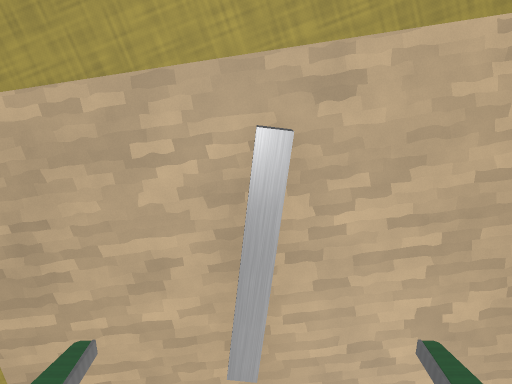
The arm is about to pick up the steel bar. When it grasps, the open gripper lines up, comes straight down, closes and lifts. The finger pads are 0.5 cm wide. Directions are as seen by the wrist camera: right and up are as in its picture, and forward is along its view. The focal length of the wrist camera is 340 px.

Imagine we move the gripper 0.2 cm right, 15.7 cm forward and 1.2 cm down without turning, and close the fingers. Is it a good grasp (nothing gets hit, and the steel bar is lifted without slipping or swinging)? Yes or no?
Yes

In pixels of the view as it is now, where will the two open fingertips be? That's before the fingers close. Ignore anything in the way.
(198, 267) and (320, 267)

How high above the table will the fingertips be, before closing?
0.9 cm
